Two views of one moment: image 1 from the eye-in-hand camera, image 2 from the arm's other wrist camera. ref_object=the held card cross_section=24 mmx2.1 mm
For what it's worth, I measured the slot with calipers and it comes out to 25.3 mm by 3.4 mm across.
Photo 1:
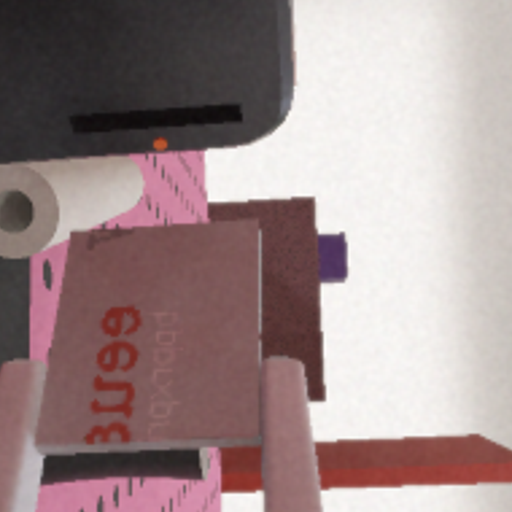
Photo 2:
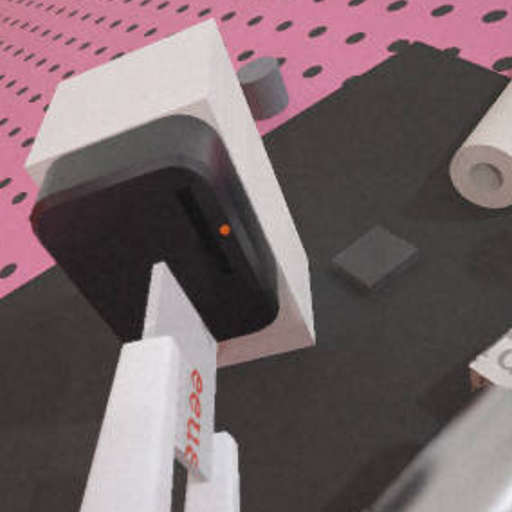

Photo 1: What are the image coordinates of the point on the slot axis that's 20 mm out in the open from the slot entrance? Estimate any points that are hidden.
[145, 214]
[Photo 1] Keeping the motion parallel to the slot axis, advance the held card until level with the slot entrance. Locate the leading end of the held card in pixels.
[174, 109]
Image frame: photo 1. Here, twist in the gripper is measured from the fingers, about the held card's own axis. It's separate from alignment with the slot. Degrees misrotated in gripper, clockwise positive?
-4°
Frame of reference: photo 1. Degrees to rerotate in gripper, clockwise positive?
+4°
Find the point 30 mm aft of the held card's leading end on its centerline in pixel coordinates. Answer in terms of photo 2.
[175, 439]
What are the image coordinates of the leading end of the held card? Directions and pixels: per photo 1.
[165, 229]
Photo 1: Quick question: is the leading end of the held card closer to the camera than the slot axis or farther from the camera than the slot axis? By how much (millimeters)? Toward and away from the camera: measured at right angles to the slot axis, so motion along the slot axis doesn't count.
closer, 2.0 mm
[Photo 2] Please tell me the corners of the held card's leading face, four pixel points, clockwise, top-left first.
[153, 264], [164, 260], [217, 343], [207, 345]
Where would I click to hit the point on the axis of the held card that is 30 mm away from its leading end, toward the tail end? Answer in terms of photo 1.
[148, 429]
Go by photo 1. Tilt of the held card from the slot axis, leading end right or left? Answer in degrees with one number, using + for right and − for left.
0
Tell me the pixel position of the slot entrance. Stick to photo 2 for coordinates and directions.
[206, 235]
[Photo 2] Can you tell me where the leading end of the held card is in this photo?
[187, 306]
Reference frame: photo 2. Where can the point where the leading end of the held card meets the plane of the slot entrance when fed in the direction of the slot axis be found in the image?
[194, 226]
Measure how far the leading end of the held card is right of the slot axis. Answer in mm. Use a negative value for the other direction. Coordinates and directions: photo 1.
2.6
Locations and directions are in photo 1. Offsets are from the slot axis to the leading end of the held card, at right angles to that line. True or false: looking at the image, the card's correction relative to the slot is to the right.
False
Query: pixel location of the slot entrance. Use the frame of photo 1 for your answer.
[155, 118]
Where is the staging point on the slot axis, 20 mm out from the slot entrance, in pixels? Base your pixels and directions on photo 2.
[201, 299]
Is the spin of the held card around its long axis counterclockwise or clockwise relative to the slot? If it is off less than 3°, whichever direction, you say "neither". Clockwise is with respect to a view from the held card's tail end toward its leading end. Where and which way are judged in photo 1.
neither
